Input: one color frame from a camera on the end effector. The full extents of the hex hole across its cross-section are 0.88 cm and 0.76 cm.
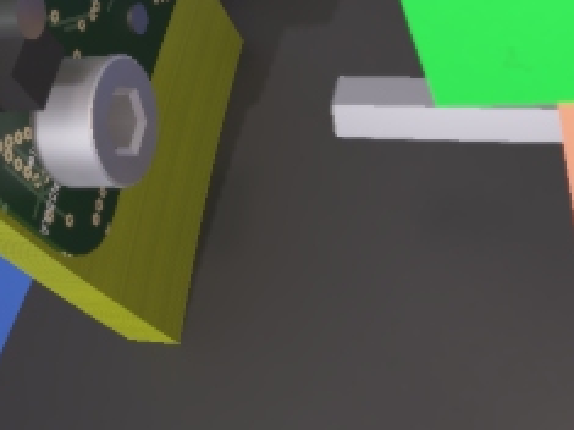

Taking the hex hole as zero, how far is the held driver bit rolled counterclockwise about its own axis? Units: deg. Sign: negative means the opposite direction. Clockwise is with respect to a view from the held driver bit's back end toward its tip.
-3

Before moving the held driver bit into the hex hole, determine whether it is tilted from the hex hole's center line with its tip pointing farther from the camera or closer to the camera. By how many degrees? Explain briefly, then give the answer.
If it were straight, the held driver bit would be seen about 71° from end-on
It's seen about 72° from end-on
Its back end leans 72 - 71 = 1° farther from the camera, so its tip points closer to the camera
=> closer, 1 degree

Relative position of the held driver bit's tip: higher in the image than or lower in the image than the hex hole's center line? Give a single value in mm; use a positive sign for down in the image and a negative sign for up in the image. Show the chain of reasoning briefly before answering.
Tip at [339, 107], hex hole at [126, 121]
Gap along the axis ≈ 35.2 mm
Pushed straight in, it lands at [107, 112]
Its miss has a component of 8.6 px up in the image
Scale that way ≈ 7.24 px/mm
Offset = 8.6 / 7.24 = 1.2 mm
=> -1.2

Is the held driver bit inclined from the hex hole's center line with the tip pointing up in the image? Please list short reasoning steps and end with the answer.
Tip at [339, 107]
20 mm back along its center line: [497, 111]
If it were straight, that would be at [497, 103]
The difference has a component of 8.0 px down in the image
At about 8.34 px/mm, that's 8.0 / 8.34 = 1.0 mm
Its back end leans asin(1.0 / 20) = 3° that way, so its tip points up in the image
=> yes

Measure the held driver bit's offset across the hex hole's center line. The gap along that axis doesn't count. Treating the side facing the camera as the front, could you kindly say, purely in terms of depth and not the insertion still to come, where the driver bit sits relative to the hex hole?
In front of it

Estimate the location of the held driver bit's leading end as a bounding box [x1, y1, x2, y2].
[330, 81, 347, 133]
